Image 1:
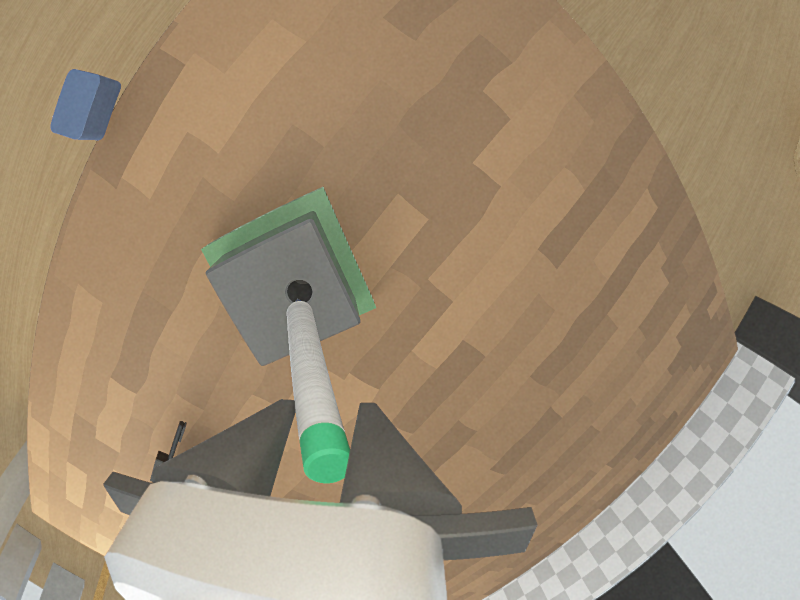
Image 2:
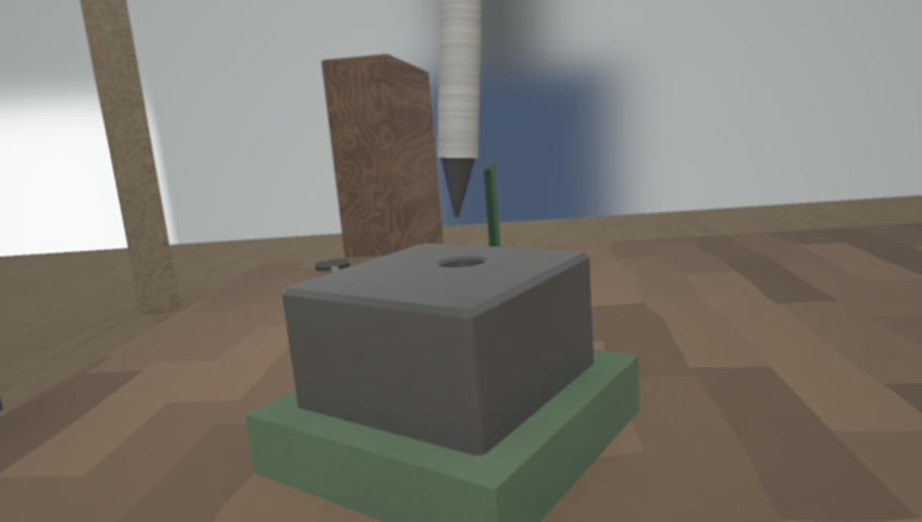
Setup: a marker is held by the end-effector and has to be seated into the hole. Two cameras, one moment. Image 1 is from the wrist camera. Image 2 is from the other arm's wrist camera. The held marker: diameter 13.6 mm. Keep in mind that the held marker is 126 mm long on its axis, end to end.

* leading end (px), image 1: [297, 299]
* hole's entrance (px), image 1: [299, 292]
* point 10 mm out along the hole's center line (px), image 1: [298, 298]
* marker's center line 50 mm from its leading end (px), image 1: [303, 340]
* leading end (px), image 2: [456, 217]
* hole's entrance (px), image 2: [462, 261]
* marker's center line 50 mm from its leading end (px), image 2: [459, 64]
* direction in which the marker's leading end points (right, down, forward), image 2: [-0.02, 0.99, 0.15]
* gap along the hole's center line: 15.1 mm
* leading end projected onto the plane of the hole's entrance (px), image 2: [460, 261]
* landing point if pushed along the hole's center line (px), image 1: [299, 290]

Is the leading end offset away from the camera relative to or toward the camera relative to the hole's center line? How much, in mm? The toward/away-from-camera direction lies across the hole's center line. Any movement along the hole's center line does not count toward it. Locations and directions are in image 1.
toward, 1.1 mm

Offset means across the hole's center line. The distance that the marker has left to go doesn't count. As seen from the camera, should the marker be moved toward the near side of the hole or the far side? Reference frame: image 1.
far

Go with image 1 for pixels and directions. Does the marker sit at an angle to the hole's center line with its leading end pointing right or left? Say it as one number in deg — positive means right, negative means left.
-7

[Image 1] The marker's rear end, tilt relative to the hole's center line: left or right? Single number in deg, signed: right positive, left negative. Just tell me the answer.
7
